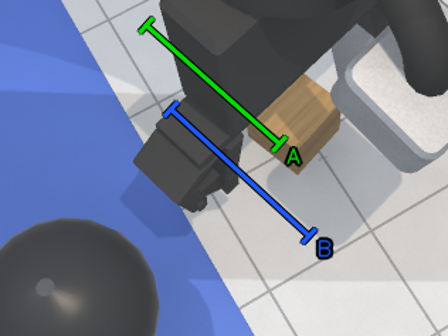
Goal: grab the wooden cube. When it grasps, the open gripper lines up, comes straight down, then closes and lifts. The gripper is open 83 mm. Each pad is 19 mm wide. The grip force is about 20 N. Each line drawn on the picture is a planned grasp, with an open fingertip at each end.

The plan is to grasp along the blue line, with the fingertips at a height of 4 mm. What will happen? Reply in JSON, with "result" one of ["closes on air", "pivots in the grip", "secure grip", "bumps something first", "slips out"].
{"result": "closes on air"}
